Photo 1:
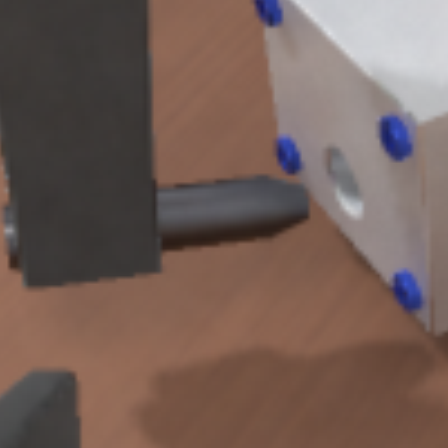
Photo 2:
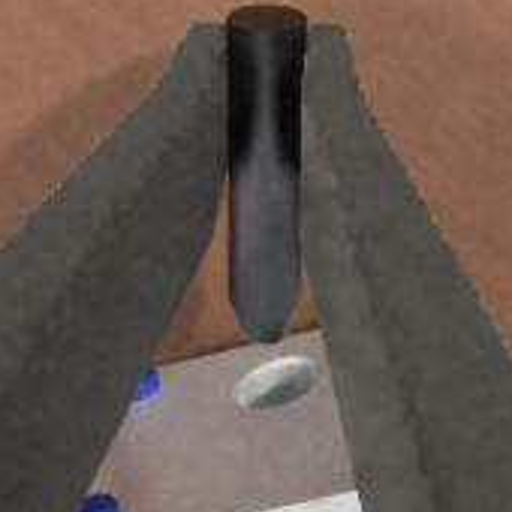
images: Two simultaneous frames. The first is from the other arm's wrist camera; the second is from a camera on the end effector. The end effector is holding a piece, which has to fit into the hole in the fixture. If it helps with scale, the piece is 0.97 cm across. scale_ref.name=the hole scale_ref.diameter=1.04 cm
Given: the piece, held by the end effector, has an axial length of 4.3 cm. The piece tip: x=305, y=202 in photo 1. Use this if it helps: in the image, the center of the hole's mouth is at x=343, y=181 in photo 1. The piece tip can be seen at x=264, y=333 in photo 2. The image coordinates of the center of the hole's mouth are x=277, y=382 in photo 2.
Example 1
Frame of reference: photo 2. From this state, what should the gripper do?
Swing the piece's tail end 15° to the left and 9° further from the camera, pivoting on its leading end. Shift the piece 1.1 mm nearer to the camera. Then guide it straight in.
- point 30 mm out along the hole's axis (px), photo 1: x=159, y=254
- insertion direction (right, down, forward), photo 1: [0.84, -0.37, 0.40]
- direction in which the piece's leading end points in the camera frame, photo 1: [0.95, -0.13, 0.28]
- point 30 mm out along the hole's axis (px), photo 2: x=214, y=169
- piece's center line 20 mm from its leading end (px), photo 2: x=265, y=193
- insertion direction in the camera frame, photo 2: [0.26, 0.95, 0.16]
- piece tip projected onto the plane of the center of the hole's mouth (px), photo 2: x=278, y=377
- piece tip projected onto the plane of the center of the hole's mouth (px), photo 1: x=343, y=186

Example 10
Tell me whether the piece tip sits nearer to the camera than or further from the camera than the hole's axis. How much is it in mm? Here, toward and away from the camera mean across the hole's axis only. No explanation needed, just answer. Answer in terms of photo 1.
0.7 mm further
